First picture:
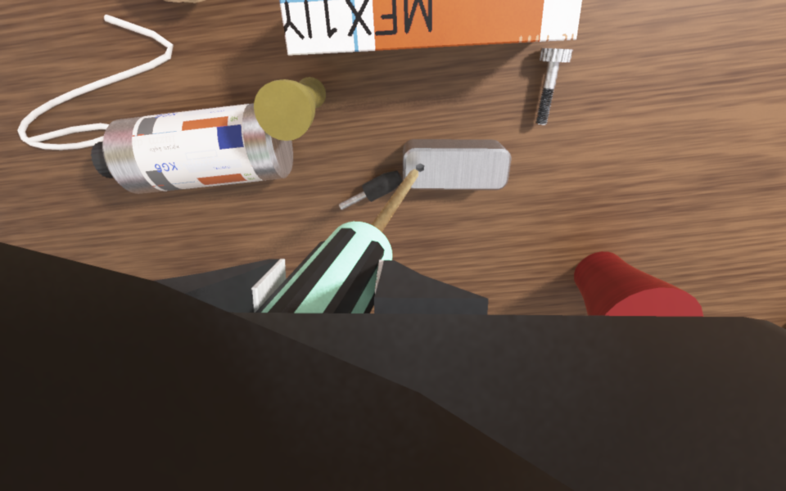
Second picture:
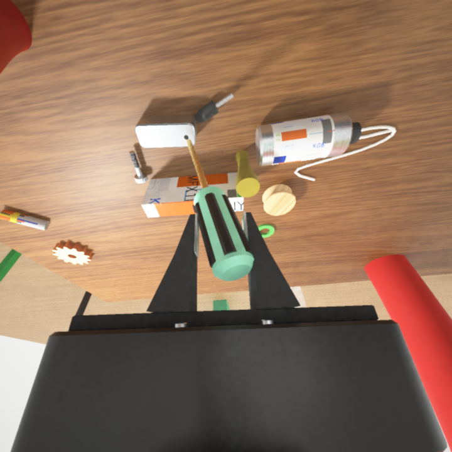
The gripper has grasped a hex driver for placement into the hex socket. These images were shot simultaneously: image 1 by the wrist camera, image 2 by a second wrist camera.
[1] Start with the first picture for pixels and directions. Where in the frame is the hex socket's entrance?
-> (420, 167)
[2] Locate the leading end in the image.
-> (414, 173)
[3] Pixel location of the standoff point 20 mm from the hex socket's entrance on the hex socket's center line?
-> (422, 180)
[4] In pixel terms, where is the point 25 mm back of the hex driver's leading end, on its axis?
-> (403, 189)
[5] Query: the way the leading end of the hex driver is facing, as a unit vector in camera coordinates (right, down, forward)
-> [0.25, -0.45, 0.86]
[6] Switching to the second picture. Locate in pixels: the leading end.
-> (188, 141)
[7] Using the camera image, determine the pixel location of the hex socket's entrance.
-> (186, 137)
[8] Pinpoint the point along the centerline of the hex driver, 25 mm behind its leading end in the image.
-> (193, 154)
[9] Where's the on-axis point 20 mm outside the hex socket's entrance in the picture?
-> (184, 147)
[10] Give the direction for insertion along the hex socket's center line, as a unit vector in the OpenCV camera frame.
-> [-0.03, -0.77, 0.64]
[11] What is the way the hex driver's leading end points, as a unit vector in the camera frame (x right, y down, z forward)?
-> [-0.27, -0.74, 0.62]
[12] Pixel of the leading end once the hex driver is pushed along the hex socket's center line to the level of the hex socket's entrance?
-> (189, 137)
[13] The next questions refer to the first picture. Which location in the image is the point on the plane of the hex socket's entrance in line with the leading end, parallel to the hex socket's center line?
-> (413, 168)
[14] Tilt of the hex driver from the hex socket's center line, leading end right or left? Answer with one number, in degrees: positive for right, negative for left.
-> 14
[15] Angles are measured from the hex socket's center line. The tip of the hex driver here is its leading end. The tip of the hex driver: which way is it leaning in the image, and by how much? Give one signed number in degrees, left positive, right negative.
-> -14°
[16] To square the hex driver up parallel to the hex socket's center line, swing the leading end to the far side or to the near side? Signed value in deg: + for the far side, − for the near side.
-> -3
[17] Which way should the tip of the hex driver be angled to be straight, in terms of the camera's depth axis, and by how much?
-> Toward the camera, 3°
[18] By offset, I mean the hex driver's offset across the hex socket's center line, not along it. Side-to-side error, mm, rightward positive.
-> -3 mm
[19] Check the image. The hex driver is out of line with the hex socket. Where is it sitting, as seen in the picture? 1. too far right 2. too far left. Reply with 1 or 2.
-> 2
